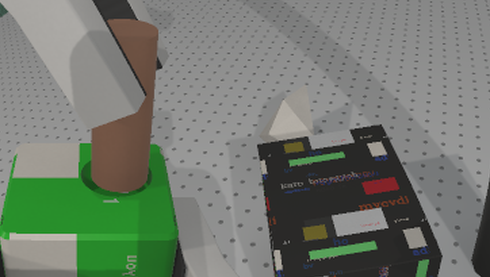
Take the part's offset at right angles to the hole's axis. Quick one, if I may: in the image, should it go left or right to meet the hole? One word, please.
left
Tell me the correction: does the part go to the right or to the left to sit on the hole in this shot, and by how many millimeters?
To the left, 0.7 millimeters
